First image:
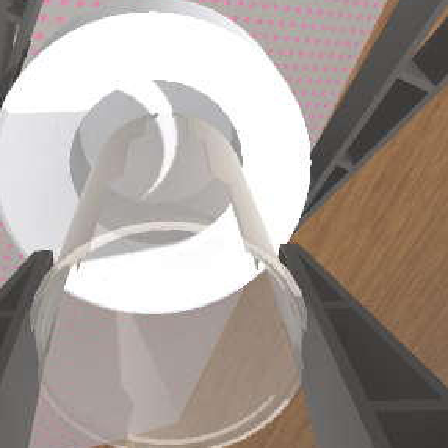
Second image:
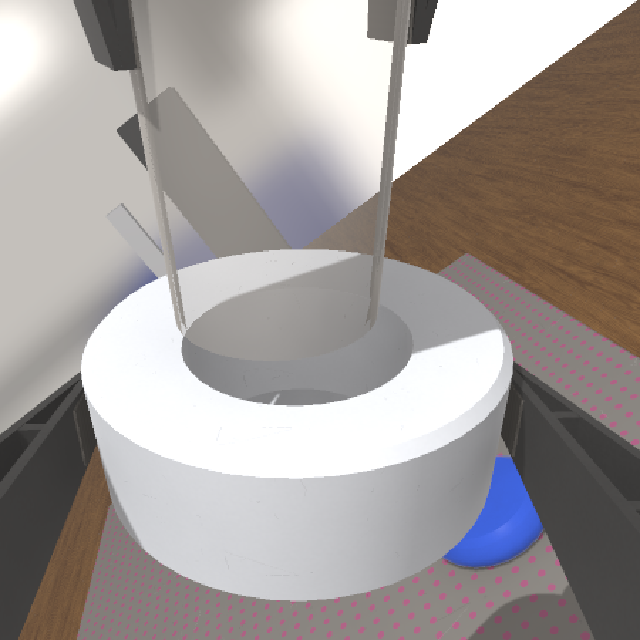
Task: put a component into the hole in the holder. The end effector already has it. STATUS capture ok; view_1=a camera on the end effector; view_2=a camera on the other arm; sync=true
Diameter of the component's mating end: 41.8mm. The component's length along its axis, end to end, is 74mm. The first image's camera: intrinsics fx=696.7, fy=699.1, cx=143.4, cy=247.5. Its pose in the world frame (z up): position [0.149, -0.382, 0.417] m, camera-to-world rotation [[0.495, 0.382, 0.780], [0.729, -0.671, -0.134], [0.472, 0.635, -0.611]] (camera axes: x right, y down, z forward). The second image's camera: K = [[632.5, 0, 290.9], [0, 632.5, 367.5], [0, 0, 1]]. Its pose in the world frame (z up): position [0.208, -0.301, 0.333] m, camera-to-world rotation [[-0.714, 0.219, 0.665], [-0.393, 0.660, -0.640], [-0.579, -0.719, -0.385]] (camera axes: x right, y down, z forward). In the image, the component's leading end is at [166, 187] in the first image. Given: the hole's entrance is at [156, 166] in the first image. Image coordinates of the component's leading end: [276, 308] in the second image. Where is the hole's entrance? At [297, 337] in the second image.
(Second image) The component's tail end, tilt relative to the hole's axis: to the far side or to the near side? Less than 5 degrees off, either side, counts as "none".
none

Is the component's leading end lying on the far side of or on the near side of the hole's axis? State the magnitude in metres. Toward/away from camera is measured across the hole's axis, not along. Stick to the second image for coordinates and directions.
Far side, 0.0025 m

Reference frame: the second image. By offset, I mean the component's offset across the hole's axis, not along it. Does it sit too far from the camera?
Yes.

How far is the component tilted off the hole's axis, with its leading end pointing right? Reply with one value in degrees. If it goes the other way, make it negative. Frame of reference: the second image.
0

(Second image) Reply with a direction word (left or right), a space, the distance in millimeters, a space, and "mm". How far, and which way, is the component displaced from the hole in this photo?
left 4.0 mm

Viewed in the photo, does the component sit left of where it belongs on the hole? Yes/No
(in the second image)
Yes
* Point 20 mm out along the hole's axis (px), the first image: [156, 194]
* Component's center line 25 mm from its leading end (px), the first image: [166, 227]
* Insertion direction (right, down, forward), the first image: [0.01, -0.46, 0.89]
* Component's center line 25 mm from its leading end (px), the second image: [272, 188]
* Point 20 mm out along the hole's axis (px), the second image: [295, 247]
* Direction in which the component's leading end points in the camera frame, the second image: [0.02, 0.85, 0.53]
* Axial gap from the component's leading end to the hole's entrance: 0.0056 m
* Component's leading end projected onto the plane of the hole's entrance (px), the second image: [277, 332]
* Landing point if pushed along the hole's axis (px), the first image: [165, 179]
